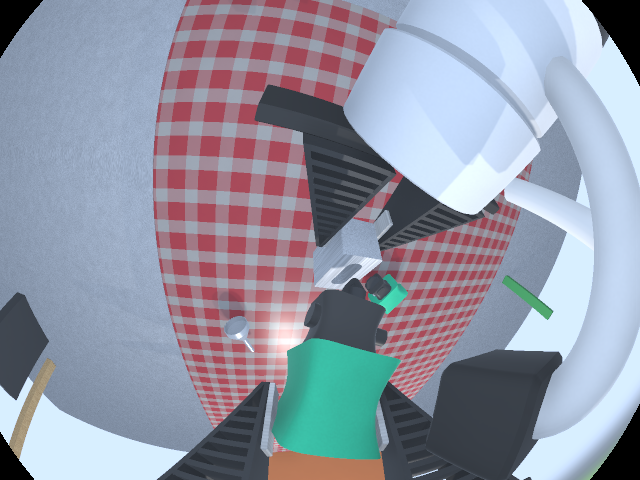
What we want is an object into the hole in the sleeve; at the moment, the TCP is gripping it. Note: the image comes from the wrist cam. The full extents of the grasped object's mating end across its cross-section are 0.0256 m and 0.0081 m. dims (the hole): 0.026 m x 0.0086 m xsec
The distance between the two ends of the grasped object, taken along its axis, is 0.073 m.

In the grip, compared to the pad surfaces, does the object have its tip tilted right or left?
right
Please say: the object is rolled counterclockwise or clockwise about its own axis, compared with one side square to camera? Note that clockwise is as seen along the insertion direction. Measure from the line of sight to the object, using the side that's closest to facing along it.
clockwise
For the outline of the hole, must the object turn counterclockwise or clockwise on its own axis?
clockwise
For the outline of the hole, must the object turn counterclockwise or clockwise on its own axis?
clockwise
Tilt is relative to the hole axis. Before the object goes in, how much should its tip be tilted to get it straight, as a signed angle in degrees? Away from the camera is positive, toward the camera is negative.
-8°
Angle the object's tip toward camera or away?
toward
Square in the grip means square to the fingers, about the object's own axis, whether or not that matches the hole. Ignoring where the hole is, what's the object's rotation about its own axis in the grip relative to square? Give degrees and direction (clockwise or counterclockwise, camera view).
20° clockwise
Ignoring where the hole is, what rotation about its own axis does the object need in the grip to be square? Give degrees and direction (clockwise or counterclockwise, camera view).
20° counterclockwise
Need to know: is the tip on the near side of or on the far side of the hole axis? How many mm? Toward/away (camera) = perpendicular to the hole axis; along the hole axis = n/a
9.2 mm to the near side
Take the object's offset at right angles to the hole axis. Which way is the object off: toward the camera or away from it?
Toward the camera, 9.2 mm.
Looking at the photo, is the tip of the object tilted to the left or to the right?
To the right.
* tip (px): [351, 282]
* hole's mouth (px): [345, 274]
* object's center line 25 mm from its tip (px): [341, 331]
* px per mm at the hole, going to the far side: 0.8
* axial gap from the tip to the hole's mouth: 8.9 mm
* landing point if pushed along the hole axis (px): [349, 266]
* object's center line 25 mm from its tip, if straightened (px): [357, 333]
